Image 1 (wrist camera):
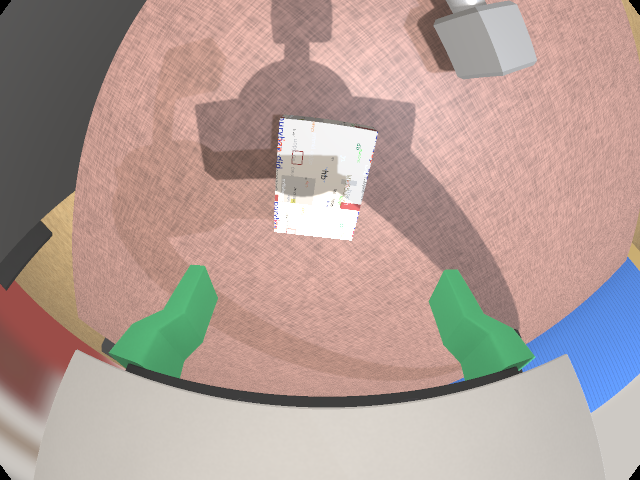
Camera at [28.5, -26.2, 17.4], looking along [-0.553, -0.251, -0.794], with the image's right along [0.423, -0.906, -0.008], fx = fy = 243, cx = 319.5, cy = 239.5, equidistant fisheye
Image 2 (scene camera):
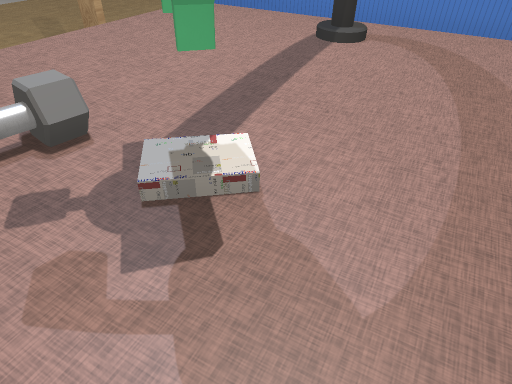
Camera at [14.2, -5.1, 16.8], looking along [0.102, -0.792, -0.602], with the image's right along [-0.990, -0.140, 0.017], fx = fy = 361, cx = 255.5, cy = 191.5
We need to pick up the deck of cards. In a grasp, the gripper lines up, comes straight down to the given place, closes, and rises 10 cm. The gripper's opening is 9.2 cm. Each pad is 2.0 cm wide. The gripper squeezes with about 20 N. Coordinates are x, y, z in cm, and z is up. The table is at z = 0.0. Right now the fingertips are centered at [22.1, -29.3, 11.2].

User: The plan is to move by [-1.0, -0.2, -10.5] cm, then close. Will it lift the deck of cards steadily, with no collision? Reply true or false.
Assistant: true
